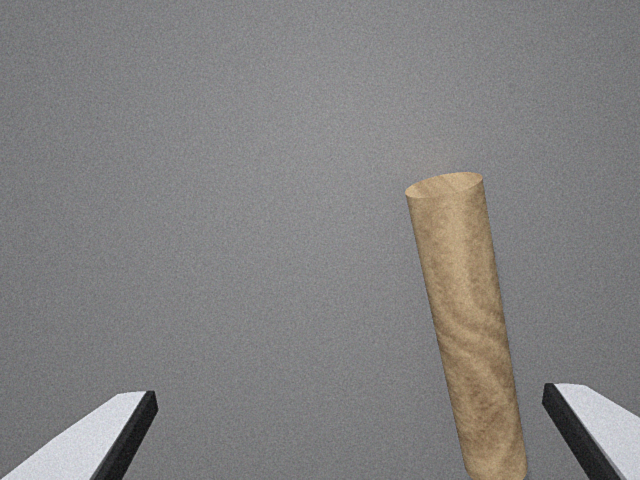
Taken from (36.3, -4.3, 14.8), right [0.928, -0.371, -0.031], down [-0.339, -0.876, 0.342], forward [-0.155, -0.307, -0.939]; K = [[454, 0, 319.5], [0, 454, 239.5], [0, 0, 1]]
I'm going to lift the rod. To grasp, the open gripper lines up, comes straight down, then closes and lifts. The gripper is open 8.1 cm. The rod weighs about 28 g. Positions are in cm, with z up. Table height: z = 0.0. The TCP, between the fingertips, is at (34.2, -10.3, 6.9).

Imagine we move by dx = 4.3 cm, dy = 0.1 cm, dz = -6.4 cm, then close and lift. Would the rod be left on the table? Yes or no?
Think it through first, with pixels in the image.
Open fingertips: (341, 230) and (591, 221)
Their height above the table: 0.5 cm
Way in: clear.
The fingers overlap it by 1.8 cm from their tips.
Width at the pads: 2.3 cm
Once gripped, the pads press on it about 10° from head-on.
Weight: about 28 g
Center of mass: (471, 339), 4.0 cm horizontally from the middle of where it's gripped
The pads can hold that.
Answer: No
